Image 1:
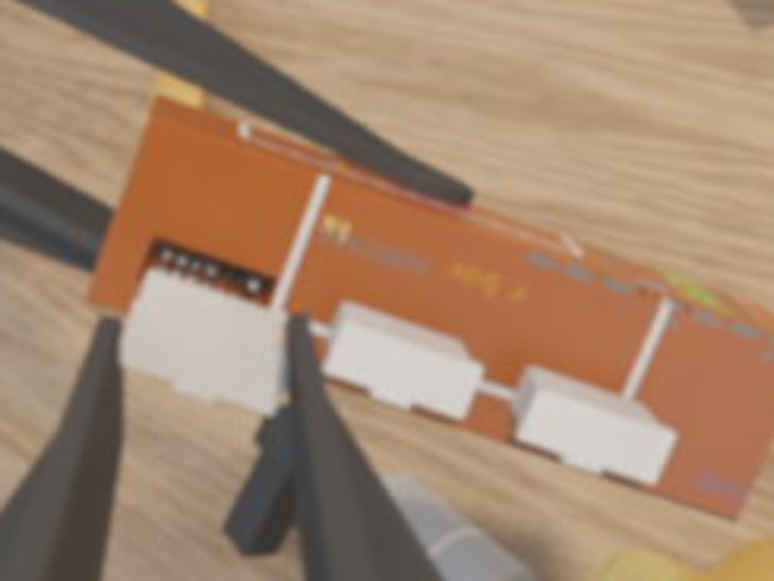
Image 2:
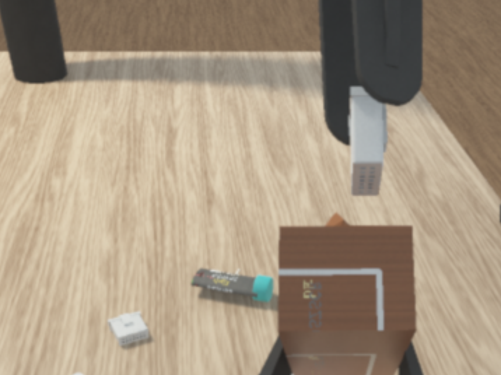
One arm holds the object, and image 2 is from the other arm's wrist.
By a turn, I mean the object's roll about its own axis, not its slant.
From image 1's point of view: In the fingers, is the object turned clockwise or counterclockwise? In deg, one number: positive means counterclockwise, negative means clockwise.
-20.7
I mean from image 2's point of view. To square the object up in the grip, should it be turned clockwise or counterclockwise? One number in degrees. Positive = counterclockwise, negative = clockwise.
-20.7
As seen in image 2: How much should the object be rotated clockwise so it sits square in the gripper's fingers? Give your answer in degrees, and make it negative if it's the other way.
20.7
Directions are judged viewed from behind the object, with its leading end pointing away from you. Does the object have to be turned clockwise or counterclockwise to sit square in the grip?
Counterclockwise
